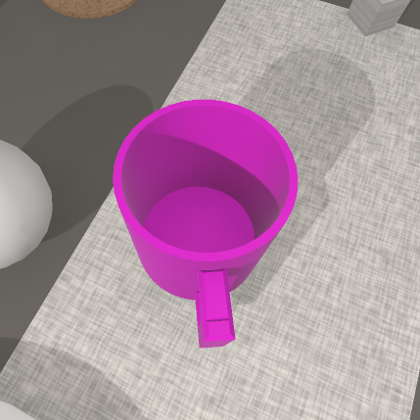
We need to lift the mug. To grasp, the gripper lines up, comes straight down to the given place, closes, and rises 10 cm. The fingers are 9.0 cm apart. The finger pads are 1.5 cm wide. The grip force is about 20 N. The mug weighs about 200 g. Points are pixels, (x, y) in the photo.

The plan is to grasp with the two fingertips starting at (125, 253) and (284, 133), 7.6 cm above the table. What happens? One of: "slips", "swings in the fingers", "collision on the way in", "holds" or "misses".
holds
